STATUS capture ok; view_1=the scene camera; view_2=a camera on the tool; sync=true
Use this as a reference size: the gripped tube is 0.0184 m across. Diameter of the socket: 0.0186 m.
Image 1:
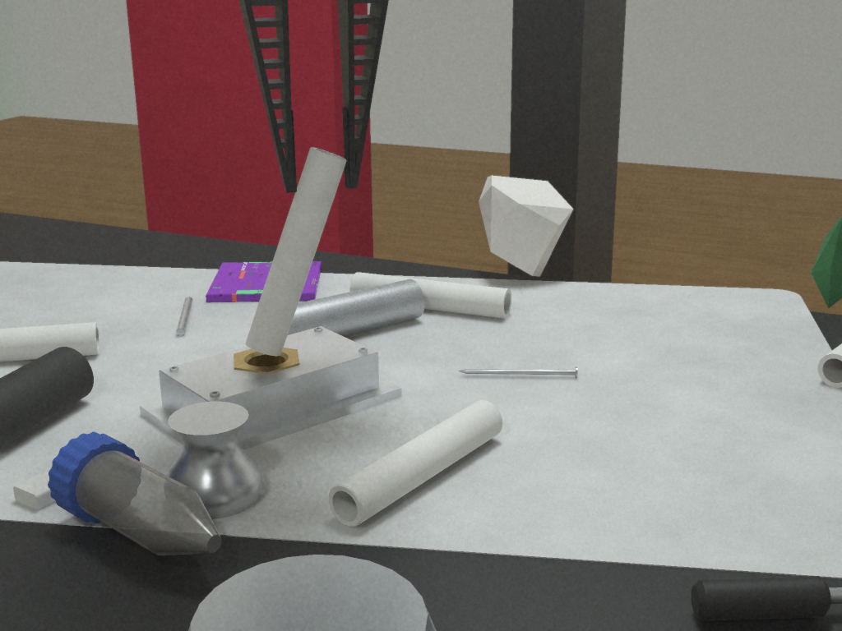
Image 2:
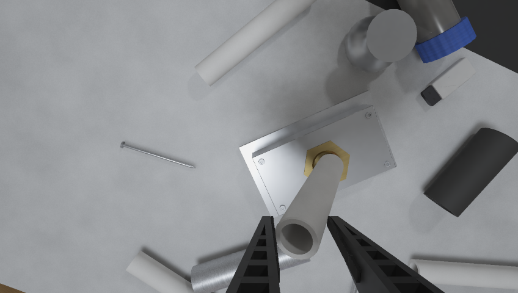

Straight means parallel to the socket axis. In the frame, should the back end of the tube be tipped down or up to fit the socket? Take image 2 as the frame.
up
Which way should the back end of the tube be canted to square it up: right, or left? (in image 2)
It should be canted right.
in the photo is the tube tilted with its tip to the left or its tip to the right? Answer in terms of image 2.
right
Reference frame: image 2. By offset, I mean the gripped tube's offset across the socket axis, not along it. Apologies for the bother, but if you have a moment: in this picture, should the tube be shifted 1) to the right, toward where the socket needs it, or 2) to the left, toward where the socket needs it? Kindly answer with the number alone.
2
